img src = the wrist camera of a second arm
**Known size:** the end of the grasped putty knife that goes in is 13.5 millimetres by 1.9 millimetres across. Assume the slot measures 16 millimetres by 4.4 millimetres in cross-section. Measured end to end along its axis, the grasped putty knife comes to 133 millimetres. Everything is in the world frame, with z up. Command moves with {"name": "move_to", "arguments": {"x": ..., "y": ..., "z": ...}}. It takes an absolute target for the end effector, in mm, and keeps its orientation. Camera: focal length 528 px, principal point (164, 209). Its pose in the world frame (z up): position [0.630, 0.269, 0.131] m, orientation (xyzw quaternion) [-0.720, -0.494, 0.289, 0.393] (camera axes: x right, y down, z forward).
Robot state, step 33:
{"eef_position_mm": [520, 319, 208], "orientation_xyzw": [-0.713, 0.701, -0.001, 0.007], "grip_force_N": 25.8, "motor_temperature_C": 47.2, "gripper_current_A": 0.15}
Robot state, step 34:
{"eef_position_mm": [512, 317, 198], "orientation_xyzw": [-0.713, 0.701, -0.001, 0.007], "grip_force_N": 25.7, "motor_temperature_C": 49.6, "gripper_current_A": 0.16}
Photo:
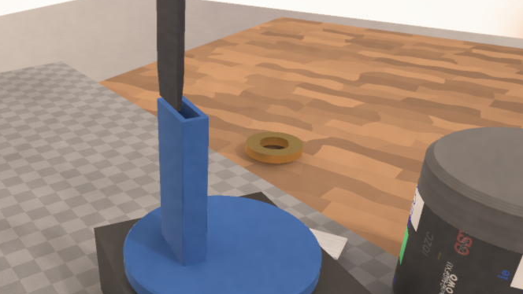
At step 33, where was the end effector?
[520, 319, 208]
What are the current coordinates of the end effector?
[512, 317, 198]
